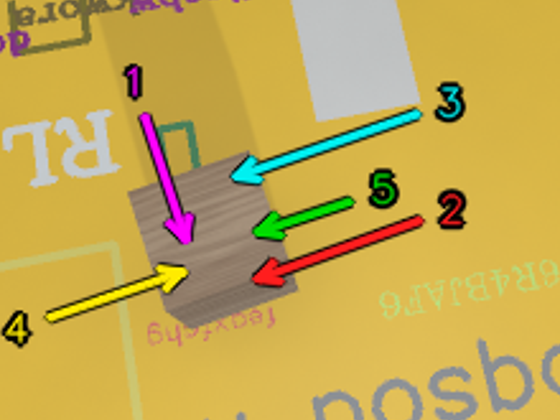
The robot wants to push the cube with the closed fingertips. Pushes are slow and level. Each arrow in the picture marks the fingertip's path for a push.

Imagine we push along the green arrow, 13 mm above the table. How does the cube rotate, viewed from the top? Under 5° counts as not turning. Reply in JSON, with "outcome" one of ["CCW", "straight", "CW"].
{"outcome": "straight"}

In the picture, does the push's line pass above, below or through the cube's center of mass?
Through it

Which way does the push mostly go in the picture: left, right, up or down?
left

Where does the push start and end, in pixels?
From (349, 201) to (258, 232)
